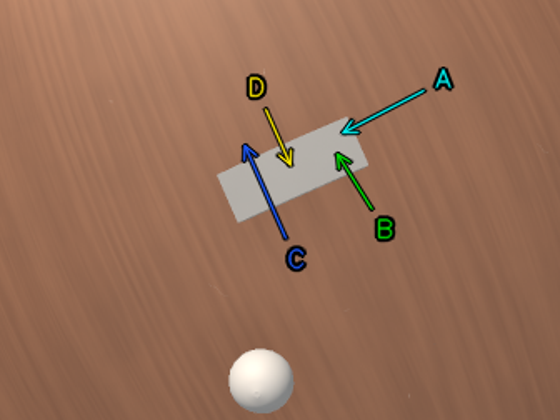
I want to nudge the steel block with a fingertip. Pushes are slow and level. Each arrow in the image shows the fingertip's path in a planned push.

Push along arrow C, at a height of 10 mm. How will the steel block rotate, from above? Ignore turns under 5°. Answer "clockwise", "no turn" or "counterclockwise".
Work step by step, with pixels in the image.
The push goes from [285, 238] to [245, 145].
In the image, it goes mostly up.
The center of mass is at [293, 170].
The push's line passes left of the center of mass.
Pushing up, left of the center of mass, turns it clockwise.
Answer: clockwise
